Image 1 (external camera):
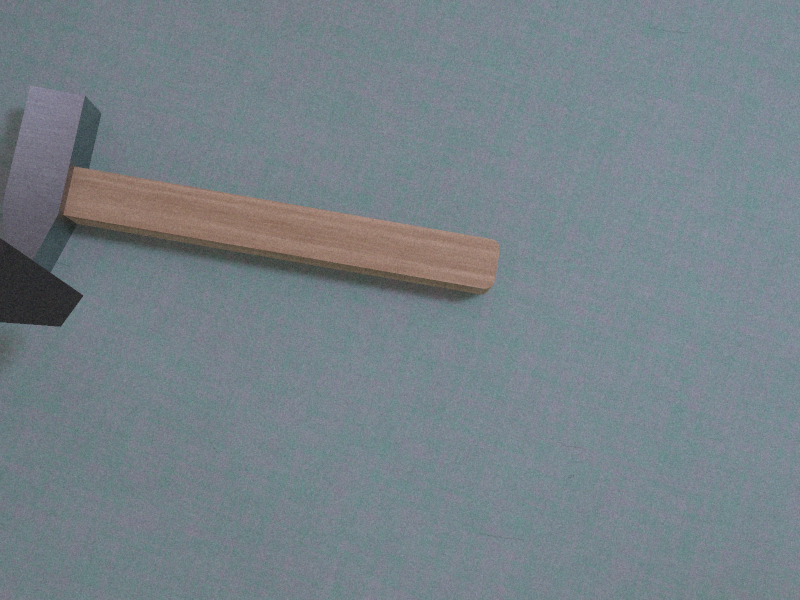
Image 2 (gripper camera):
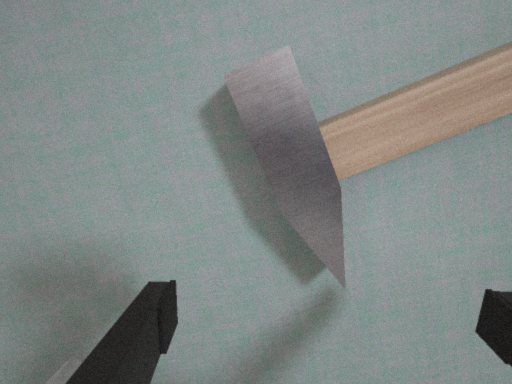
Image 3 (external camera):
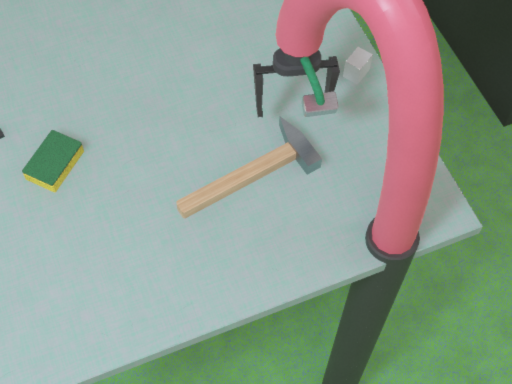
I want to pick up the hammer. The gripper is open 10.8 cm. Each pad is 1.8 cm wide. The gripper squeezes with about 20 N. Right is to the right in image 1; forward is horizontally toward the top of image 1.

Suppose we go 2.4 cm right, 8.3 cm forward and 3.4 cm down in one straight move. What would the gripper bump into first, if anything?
Nothing
